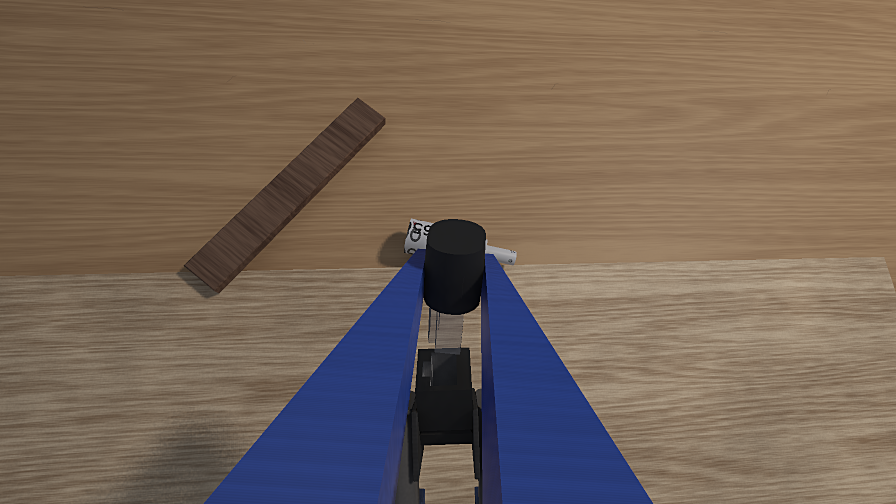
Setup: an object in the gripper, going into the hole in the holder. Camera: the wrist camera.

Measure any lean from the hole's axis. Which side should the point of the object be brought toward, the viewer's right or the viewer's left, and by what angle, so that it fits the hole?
The viewer's right, 5°

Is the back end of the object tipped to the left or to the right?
right

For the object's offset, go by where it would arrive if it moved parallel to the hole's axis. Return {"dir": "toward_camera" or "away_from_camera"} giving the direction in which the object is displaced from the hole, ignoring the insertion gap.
{"dir": "away_from_camera"}

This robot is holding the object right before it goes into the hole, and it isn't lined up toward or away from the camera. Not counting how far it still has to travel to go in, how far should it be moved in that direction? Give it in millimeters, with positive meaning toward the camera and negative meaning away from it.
+3.8 mm

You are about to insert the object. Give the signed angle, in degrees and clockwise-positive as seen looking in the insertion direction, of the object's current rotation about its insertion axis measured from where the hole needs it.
+6°

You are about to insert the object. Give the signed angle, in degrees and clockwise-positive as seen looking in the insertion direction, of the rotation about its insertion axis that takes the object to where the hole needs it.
-6°

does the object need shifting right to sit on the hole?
no

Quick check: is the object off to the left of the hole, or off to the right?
It's off to the right.
